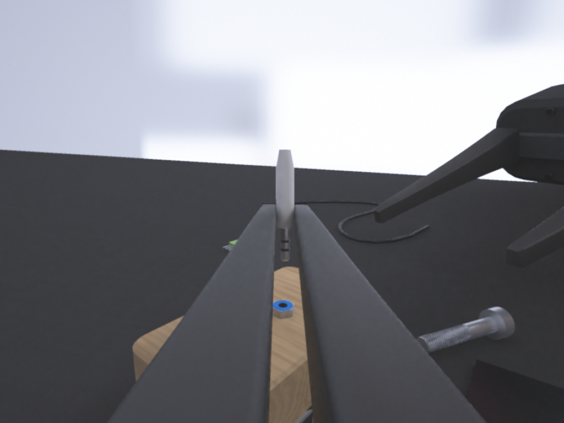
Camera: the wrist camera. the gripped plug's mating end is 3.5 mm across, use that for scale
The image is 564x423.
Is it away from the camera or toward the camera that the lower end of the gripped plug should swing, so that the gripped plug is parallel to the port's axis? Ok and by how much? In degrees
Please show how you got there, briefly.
Lower end at (285,260)
30 mm back along its center line: (285,185)
If it were straight, that would be at (287,186)
The difference has a component of 0.9 px away from the camera
At about 0.53 px/mm, that's 0.9 / 0.53 = 1.7 mm
Its tail end leans asin(1.7 / 30) = 3° that way, so its lower end points toward the camera
Answer: away, 3°

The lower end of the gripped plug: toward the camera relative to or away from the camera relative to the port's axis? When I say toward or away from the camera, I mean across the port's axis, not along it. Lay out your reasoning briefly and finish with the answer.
Lower end at (285,260), port at (282,305)
Gap along the axis ≈ 19.0 mm
Pushed straight in, it lands at (284,302)
Its miss has a component of 2.7 px away from the camera
Scale that way ≈ 1.25 px/mm
Offset = 2.7 / 1.25 = 2.2 mm
Answer: away

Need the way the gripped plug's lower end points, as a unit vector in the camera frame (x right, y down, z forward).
[0.00, 0.98, 0.21]
